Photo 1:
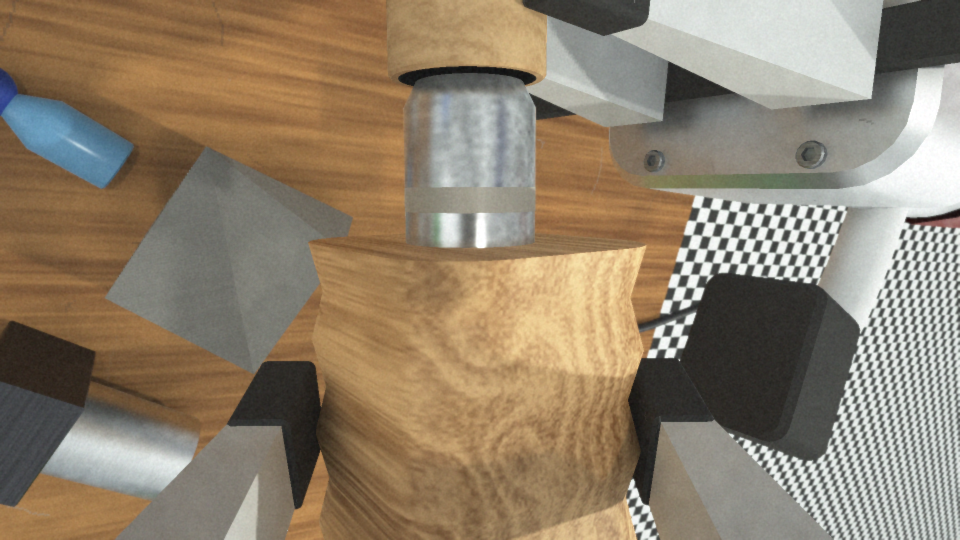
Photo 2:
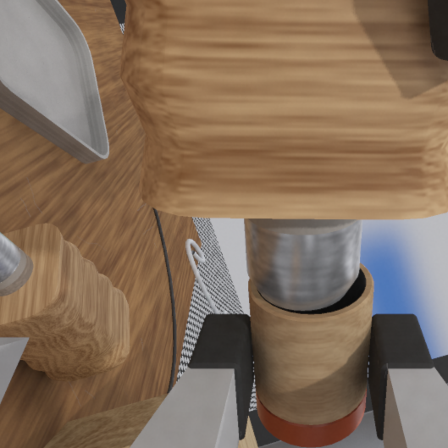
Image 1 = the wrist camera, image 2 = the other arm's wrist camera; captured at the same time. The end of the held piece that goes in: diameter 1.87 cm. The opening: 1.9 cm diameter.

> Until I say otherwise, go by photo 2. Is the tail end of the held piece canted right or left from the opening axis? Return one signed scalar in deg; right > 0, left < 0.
1

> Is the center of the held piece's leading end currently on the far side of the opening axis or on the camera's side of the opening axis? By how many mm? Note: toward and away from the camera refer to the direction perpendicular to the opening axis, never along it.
1.3 mm to the camera's side

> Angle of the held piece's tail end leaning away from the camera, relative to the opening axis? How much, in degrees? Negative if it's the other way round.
0
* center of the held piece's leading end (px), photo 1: (469, 84)
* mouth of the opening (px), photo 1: (467, 79)
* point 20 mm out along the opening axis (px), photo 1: (468, 224)
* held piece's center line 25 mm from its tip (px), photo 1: (470, 259)
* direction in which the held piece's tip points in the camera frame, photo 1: [-0.01, -0.99, -0.11]
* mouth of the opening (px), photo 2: (311, 279)
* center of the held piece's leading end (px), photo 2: (303, 282)
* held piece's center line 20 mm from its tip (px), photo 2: (303, 173)
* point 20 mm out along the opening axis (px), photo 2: (311, 171)
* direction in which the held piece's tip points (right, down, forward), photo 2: [-0.01, 0.89, 0.46]
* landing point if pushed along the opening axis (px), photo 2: (303, 283)
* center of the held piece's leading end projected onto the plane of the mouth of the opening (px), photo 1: (469, 82)

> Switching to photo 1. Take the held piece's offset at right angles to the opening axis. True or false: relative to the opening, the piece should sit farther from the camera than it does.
False

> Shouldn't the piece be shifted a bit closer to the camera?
Yes

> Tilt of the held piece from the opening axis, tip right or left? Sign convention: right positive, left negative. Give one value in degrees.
0
